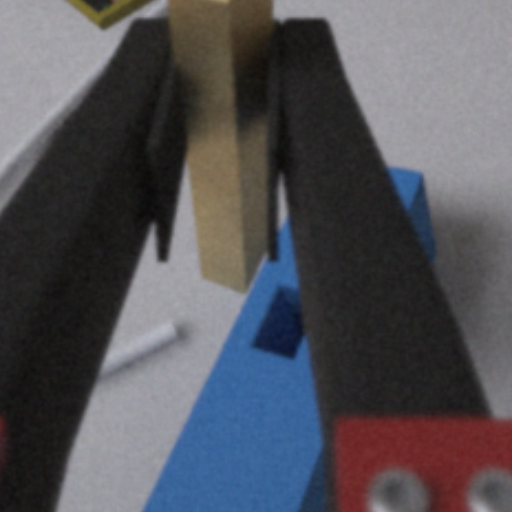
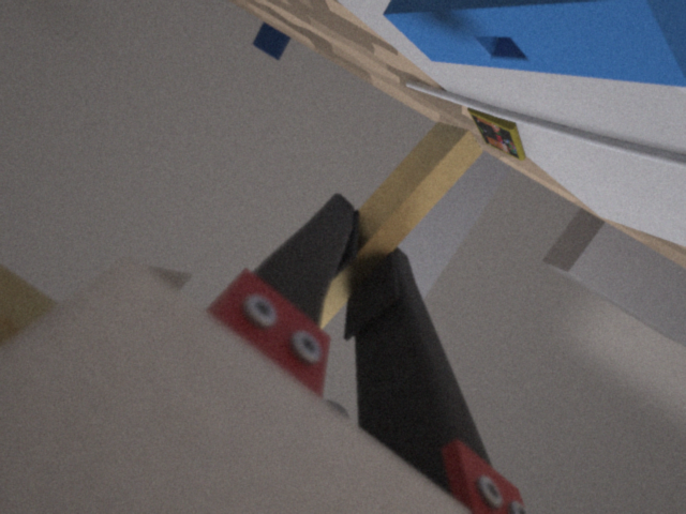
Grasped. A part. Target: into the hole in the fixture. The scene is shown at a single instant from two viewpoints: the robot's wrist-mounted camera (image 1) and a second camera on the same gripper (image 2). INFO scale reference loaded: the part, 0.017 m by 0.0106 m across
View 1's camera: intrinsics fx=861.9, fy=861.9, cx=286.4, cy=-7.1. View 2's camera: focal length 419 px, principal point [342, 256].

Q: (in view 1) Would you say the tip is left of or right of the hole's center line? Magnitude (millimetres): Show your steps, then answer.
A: Tip at [240, 254], hole at [286, 319]
Gap along the axis ≈ 30.4 mm
Pushed straight in, it lands at [269, 332]
Its miss has a component of 20.1 px left
Scale that way ≈ 4.15 px/mm
Offset = 20.1 / 4.15 = 4.8 mm
Final answer: Left, 4.8 mm

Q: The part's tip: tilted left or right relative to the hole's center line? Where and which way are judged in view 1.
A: Left

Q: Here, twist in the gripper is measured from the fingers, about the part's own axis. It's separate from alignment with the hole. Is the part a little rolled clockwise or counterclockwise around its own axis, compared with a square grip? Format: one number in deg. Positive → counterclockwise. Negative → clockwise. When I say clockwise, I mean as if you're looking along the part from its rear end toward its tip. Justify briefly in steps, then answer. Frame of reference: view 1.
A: Across its tip, its midline runs from [218, 247] to [261, 263]
Square in the fingers, that would run from [216, 254] to [263, 254]
So it's rolled about 22° clockwise
Final answer: -22

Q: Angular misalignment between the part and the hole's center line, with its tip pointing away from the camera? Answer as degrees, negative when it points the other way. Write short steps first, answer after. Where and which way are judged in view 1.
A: Tip at [240, 254]
50 mm back along its center line: [230, 106]
If it were straight, that would be at [176, 92]
The difference has a component of 27.6 px toward the camera
At about 3.48 px/mm, that's 27.6 / 3.48 = 7.9 mm
Its rear end leans asin(7.9 / 50) = 9° that way, so its tip points away from the camera
Final answer: +9

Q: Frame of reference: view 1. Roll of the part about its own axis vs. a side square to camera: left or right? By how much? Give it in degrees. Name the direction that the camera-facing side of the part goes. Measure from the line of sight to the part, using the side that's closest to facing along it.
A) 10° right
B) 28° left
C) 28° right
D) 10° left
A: B
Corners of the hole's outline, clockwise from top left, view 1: [280, 283], [320, 293], [293, 358], [251, 345]
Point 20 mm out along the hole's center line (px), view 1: [268, 270]
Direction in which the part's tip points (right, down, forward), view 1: [0.00, 0.75, 0.67]
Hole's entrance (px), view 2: [499, 48]
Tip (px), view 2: [460, 135]
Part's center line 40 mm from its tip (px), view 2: [382, 222]
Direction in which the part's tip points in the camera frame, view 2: [0.67, -0.74, -0.05]
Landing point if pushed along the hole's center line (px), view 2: [512, 53]
